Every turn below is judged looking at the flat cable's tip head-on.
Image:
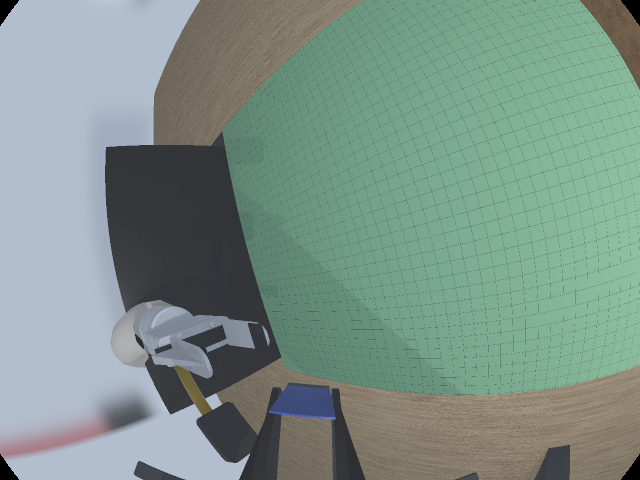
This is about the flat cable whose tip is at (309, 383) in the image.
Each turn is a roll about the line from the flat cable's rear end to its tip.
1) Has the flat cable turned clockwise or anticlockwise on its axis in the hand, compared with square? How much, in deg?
anticlockwise, 4 degrees
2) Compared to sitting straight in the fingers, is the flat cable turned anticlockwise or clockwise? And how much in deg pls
anticlockwise, 4 degrees
